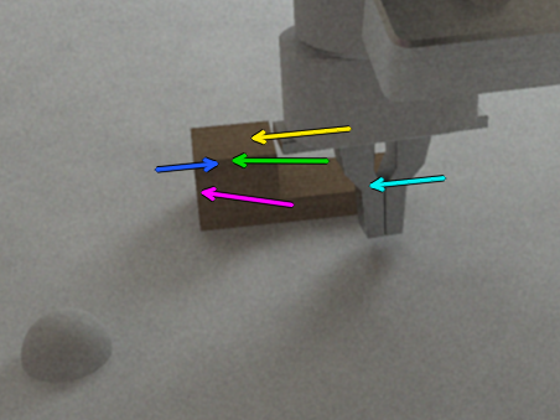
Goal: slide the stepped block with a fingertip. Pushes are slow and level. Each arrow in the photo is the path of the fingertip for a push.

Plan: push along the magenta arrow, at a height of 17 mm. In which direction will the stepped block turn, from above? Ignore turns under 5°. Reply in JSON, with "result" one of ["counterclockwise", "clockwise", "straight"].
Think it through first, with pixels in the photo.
The push goes from (291, 204) to (203, 192).
In the photo, it goes mostly left.
The center of mass is at (271, 178). Projected to the push's height, it's at (271, 173).
The push's line passes below the center of mass.
Pushing left, below the center of mass, turns it clockwise.
Answer: {"result": "clockwise"}
